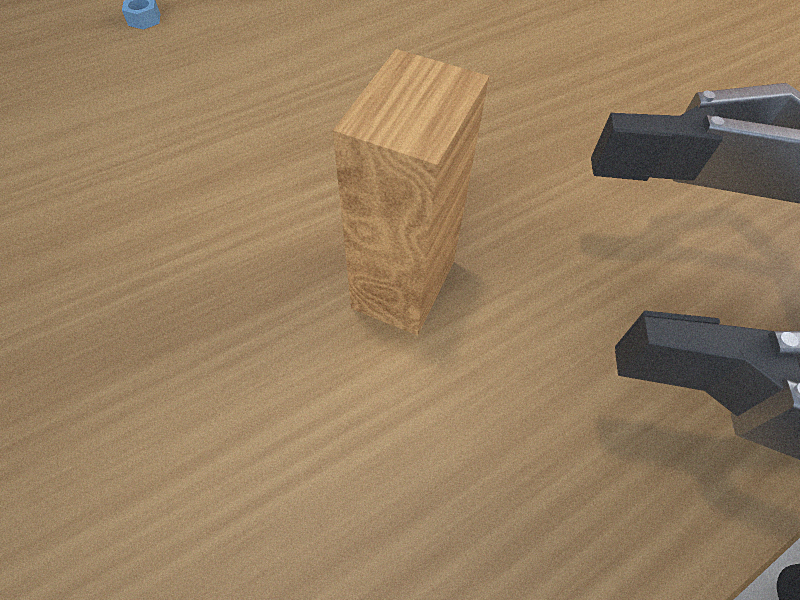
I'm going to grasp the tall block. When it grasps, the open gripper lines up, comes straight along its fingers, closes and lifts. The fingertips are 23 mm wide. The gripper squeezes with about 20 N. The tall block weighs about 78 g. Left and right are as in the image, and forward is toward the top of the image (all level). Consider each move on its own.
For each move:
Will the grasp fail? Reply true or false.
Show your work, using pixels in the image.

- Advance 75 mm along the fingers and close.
Open fingertips: [385, 303] and [409, 136]
Their height above the table: 56 mm
Way in: clear.
The fingers overlap it by 25 mm from their tips.
Width at the pads: 47 mm
Once gripped, the pads press on it about 10° from head-on.
Weight: about 78 g
Center of mass: [408, 212]
The pads can hold that.
Answer: false

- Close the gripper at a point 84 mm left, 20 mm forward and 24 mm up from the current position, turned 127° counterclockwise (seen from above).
Open fingertips: [260, 175] and [468, 96]
Their height above the table: 80 mm
Way in: clear.
The fingers overlap it by 14 mm from their tips.
They meet a corner or a slope.
That's too steep for friction to hold.
Answer: true

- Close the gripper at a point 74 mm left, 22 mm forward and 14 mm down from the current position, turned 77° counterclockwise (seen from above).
Open fingertips: [307, 183] and [495, 235]
Their height above the table: 42 mm
Way in: clear.
The fingers overlap it by 17 mm from their tips.
Width at the pads: 31 mm
Once gripped, the pads press on it head-on.
Weight: about 78 g
Center of mass: [408, 212]
The pads can hold that.
Answer: false

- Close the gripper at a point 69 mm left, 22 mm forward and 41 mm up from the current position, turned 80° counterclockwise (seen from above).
Open fingertips: [298, 59] and [547, 108]
Their height above the table: 97 mm
Way in: clear.
The fingers overlap it by 16 mm from their tips.
Width at the pads: 32 mm
Once gripped, the pads press on it head-on.
Weight: about 78 g
Center of mass: [408, 212]
The pads can hold that.
Answer: false

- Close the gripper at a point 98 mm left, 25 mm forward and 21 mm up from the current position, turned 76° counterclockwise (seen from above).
Open fingertips: [227, 99] and [438, 158]
Their height above the table: 77 mm
Way in: a finger hits the tall block at [461, 93].
Answer: true

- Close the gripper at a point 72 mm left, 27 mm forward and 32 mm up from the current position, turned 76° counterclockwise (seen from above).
Open fingertips: [300, 70] and [527, 129]
Their height above the table: 88 mm
Way in: clear.
The fingers overlap it by 11 mm from their tips.
Width at the pads: 31 mm
Once gripped, the pads press on it head-on.
Weight: about 78 g
Center of mass: [408, 212]
The pads can hold that.
Answer: false
